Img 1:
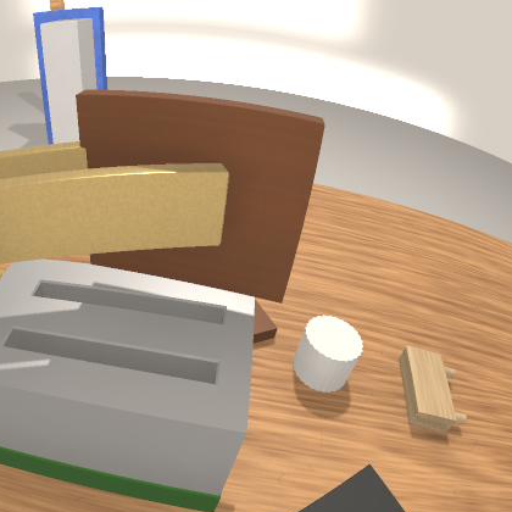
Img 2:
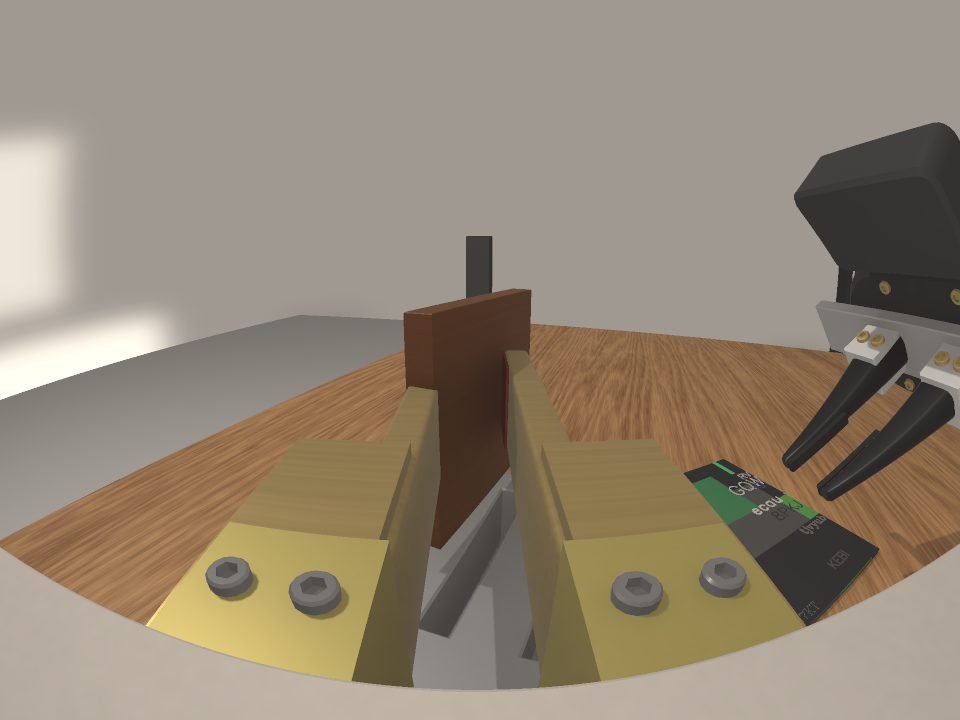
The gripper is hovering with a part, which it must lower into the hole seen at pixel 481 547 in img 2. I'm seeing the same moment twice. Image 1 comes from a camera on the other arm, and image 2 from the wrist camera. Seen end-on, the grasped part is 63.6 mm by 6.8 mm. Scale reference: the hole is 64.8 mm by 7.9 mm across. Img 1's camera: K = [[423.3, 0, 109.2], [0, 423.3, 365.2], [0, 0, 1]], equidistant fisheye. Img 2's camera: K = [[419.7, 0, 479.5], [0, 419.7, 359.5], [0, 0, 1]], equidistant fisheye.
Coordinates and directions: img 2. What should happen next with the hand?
Twist the part 5° counterclockwise, as seen from its back end. Shift the part 19.6 mm toward the camera. Then push it straight in.
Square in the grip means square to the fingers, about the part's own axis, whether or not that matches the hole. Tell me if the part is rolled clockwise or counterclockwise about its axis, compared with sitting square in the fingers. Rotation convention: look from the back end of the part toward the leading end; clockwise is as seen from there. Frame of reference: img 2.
clockwise
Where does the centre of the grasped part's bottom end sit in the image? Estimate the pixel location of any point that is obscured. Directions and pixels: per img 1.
(186, 276)
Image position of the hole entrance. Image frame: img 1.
(126, 299)
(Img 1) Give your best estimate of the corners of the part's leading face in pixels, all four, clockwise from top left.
(98, 253), (282, 290), (281, 303), (90, 264)
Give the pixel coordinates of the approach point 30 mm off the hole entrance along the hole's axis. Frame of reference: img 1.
(124, 220)
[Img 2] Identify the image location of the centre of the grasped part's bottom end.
(481, 487)
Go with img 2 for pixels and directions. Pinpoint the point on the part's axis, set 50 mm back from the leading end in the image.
(482, 325)
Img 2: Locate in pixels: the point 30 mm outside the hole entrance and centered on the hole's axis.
(482, 454)
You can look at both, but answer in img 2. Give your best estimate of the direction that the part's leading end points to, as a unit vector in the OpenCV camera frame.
[-0.01, 0.97, 0.25]
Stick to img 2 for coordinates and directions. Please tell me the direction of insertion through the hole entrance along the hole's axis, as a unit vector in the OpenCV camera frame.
[-0.01, 0.97, 0.25]
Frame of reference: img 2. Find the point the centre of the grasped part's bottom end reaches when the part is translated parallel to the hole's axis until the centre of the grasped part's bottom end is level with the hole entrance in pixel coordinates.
(481, 508)
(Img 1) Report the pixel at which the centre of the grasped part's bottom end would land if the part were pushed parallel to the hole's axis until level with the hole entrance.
(184, 295)
